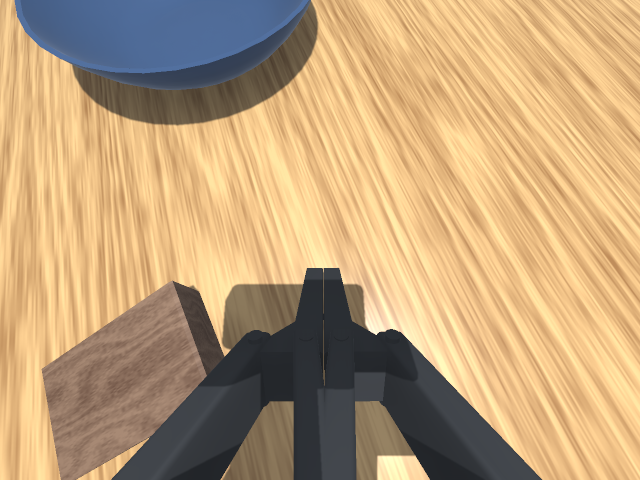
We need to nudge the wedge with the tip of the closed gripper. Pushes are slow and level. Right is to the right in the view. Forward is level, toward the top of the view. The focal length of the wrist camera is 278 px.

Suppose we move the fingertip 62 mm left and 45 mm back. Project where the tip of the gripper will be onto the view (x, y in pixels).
[177, 393]

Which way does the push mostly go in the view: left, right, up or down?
left

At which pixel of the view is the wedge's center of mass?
[150, 368]

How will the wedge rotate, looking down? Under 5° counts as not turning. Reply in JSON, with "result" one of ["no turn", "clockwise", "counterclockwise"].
{"result": "clockwise"}
